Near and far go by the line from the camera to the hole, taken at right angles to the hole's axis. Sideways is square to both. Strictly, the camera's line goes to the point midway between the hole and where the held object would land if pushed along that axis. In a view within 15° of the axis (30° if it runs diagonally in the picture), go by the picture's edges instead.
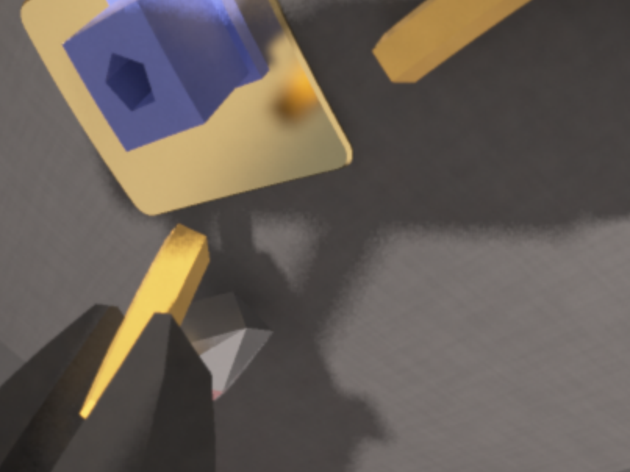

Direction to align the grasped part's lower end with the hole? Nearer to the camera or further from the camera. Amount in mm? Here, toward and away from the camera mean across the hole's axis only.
19.1 mm nearer
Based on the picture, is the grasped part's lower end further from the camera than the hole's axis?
yes
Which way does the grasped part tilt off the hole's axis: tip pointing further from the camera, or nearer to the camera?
further
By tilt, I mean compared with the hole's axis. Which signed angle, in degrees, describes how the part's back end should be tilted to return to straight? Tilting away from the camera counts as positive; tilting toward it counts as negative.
+9.3°
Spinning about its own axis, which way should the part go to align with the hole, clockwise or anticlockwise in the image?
It should go anticlockwise.
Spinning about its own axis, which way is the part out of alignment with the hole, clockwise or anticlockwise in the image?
It's out clockwise.
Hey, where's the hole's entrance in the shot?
[129, 82]
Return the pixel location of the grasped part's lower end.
[188, 245]
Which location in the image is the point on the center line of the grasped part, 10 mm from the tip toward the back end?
[170, 280]
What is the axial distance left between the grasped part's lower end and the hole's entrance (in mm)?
3.2
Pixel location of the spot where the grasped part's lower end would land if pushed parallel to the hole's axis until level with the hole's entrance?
[195, 233]
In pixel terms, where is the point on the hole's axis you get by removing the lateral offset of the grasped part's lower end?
[118, 92]
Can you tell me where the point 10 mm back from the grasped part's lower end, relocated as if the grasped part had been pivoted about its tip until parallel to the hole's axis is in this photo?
[165, 282]
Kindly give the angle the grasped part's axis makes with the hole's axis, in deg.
9.7
